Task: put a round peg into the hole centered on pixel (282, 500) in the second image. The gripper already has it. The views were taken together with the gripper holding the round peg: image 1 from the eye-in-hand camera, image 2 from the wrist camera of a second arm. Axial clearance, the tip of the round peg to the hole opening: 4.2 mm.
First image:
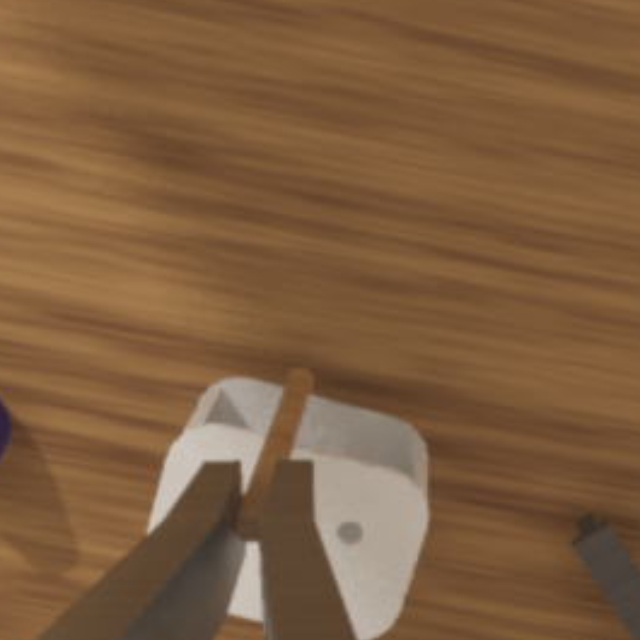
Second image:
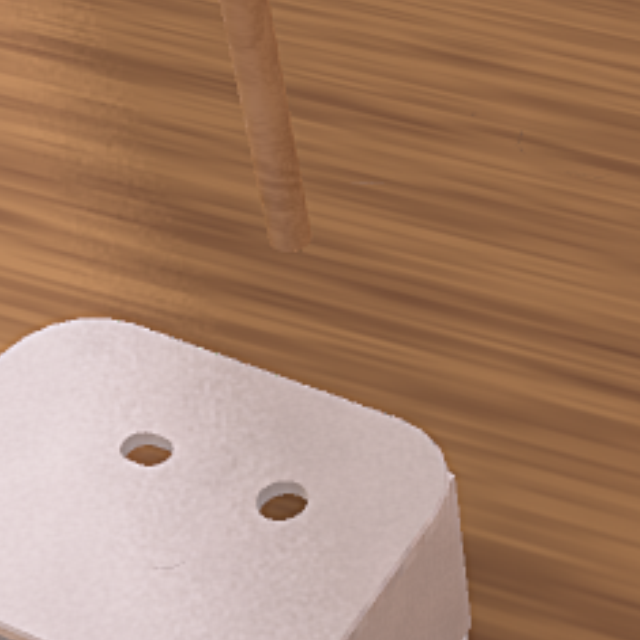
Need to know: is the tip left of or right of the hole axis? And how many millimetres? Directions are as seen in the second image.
7 mm right
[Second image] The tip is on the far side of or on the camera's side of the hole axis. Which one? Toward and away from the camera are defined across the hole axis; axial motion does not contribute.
far side
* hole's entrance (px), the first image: (350, 533)
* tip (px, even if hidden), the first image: (301, 378)
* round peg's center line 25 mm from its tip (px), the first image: (286, 422)
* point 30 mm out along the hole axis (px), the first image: (340, 606)
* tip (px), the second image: (291, 242)
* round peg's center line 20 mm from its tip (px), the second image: (265, 106)
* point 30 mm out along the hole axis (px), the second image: (233, 295)
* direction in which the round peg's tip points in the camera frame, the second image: [-0.01, 0.66, 0.75]
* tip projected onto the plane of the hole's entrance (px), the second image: (296, 268)
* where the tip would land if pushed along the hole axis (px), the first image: (303, 372)
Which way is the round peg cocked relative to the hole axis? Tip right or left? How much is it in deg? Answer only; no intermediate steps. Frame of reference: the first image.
0 deg
